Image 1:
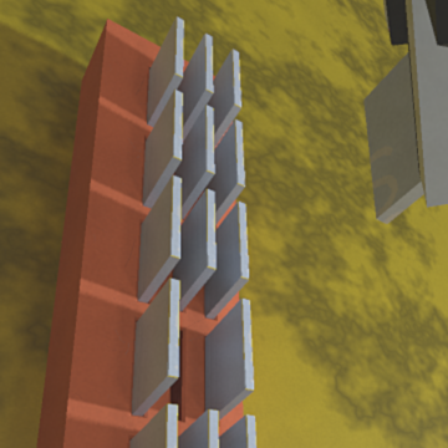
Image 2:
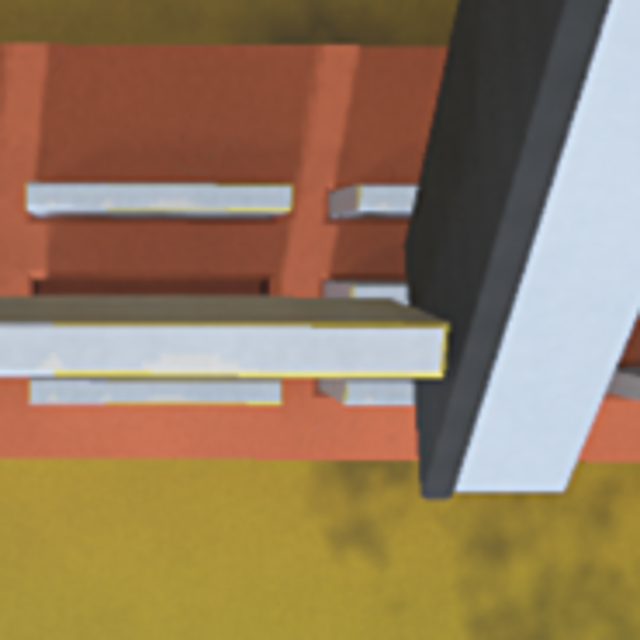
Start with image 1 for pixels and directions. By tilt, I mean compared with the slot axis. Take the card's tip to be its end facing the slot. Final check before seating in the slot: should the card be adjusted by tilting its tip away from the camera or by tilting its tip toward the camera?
It should be adjusted by tilting its tip 3° toward the camera.
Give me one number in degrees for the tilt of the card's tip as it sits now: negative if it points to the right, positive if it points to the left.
+3°
